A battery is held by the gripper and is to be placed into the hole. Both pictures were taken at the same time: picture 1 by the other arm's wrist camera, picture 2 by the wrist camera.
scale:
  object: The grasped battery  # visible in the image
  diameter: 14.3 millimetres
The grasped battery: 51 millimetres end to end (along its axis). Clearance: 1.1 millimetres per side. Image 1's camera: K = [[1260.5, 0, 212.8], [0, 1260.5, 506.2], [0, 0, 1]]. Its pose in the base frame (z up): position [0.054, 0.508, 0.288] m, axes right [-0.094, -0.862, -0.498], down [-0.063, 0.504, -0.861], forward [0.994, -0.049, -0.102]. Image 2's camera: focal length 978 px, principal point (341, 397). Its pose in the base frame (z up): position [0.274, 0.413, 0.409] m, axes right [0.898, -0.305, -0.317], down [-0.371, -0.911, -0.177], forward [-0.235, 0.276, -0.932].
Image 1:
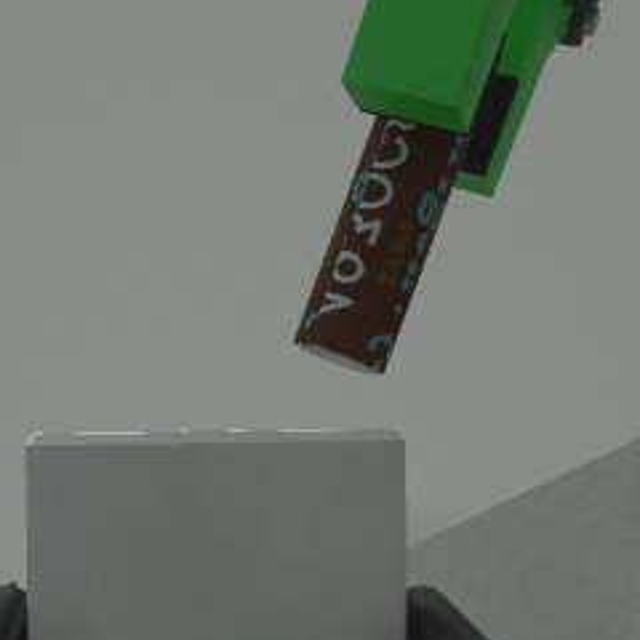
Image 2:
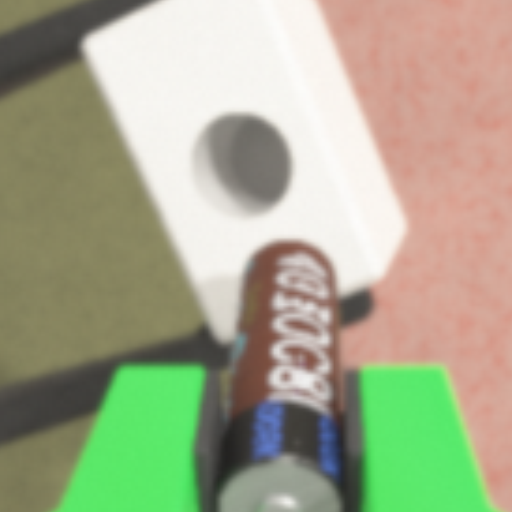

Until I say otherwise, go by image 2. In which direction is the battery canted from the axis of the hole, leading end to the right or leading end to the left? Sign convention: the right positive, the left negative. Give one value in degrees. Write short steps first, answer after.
Leading end at (289, 280)
30 mm back along its center line: (284, 399)
If it were straight, that would be at (245, 325)
The difference has a component of 34.5 px to the right
At about 8.08 px/mm, that's 34.5 / 8.08 = 4.3 mm
Its rear end leans asin(4.3 / 30) = 8° that way, so its leading end points to the left
Final answer: -8

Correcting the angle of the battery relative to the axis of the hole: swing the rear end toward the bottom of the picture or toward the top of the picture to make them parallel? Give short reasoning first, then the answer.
Leading end at (289, 280)
30 mm back along its center line: (284, 399)
If it were straight, that would be at (245, 325)
The difference has a component of 77.7 px toward the bottom of the picture
At about 7.94 px/mm, that's 77.7 / 7.94 = 9.8 mm
Its rear end leans asin(9.8 / 30) = 19° that way, so its leading end points toward the top of the picture
Final answer: up

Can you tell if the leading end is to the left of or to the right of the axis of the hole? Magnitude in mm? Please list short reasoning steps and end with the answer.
Leading end at (289, 280), hole at (241, 166)
Gap along the axis ≈ 10.3 mm
Pushed straight in, it lands at (301, 268)
Its miss has a component of 57.8 px to the right
Scale that way ≈ 6.27 px/mm
Offset = 57.8 / 6.27 = 9.2 mm
Final answer: 9.2 mm right

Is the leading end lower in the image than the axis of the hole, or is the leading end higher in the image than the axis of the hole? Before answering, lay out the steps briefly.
Leading end at (289, 280), hole at (241, 166)
Gap along the axis ≈ 10.3 mm
Pushed straight in, it lands at (301, 268)
Its miss has a component of 101.7 px toward the bottom of the picture
Scale that way ≈ 6.44 px/mm
Offset = 101.7 / 6.44 = 15.8 mm
Final answer: lower
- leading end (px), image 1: (337, 359)
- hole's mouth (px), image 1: (217, 431)
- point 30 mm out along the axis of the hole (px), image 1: (214, 223)
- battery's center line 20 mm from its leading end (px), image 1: (384, 232)
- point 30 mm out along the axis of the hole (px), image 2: (187, 182)
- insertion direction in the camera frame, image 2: [0.13, -0.29, 0.95]
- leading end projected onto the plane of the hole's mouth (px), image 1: (338, 429)

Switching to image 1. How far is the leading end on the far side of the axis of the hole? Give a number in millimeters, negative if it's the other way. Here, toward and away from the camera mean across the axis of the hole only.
+4.3

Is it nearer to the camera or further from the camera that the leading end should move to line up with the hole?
nearer
